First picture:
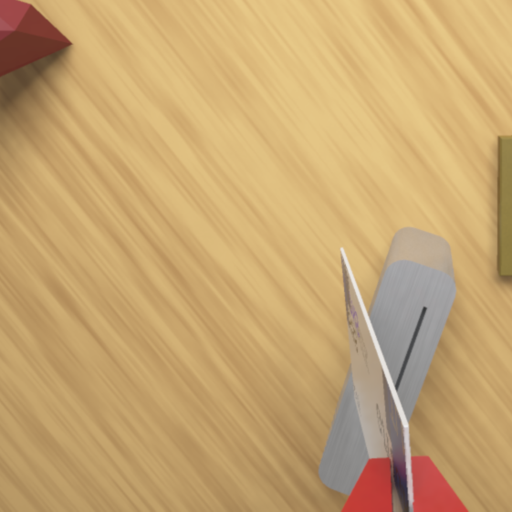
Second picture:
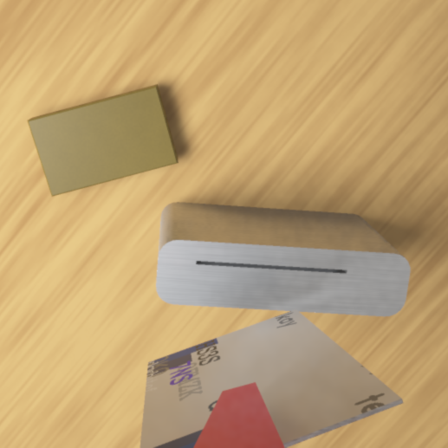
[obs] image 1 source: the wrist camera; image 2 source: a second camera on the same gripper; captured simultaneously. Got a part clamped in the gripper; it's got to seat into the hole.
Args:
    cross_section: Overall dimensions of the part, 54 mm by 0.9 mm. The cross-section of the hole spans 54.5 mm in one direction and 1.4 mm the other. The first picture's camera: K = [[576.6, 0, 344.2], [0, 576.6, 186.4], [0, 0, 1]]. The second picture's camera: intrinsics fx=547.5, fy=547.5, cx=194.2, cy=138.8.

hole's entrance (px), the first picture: [400, 377]
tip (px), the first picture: [348, 325]
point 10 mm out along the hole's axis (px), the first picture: [398, 392]
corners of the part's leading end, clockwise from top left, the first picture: [340, 252], [343, 251], [356, 393], [354, 394]
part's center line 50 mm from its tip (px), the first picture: [377, 425]
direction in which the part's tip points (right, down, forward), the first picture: [-0.13, -0.25, 0.96]
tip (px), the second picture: [223, 336]
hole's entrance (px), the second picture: [272, 267]
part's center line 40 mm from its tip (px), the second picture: [239, 373]
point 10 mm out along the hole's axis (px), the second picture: [277, 279]
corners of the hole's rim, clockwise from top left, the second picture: [198, 260], [344, 269], [344, 273], [198, 264]
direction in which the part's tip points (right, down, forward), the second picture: [-0.06, 0.11, 0.99]
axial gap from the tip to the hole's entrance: 9.8 mm
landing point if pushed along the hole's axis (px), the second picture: [220, 322]
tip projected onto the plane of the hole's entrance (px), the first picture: [352, 313]
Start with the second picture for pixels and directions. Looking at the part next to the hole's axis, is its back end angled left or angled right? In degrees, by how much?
right, 5 degrees
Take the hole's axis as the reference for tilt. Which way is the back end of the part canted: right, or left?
It's canted right.
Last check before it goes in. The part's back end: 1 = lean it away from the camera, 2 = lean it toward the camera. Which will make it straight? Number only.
1
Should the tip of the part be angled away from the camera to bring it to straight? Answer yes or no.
no
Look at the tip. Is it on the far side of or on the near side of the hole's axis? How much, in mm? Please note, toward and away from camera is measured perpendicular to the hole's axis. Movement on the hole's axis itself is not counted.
far side, 15.1 mm
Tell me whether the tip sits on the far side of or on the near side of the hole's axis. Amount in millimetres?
far side, 15.1 mm
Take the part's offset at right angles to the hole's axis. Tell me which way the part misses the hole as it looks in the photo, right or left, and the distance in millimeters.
Left, 23.1 millimeters
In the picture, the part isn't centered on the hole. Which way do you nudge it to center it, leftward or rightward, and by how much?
Rightward, 23.1 mm
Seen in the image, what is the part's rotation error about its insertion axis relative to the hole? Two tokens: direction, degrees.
anticlockwise 22
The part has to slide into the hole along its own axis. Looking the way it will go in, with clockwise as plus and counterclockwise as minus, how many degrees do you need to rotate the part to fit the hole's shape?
+22°
